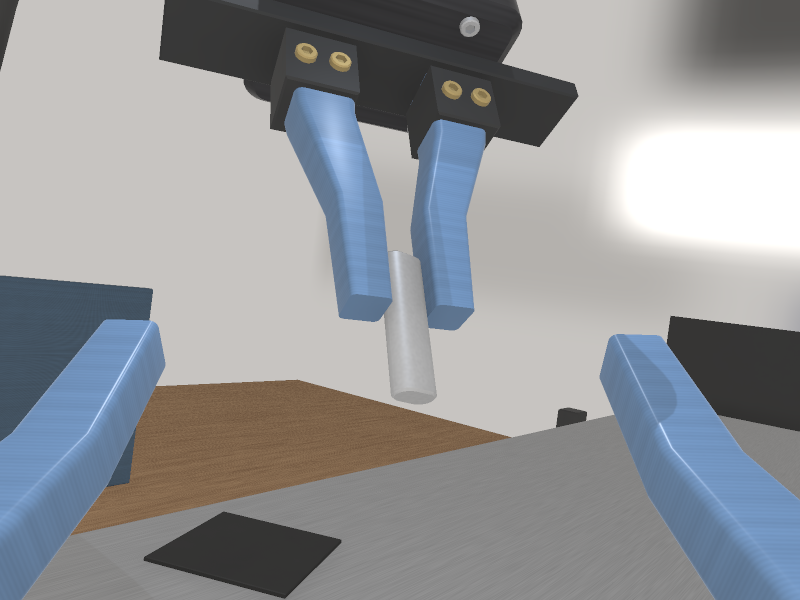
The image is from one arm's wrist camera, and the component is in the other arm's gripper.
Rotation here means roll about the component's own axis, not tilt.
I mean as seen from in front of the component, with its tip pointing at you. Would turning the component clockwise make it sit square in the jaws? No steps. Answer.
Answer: No
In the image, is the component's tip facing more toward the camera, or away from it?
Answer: Toward
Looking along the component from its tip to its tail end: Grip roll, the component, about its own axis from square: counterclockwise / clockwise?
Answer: Clockwise
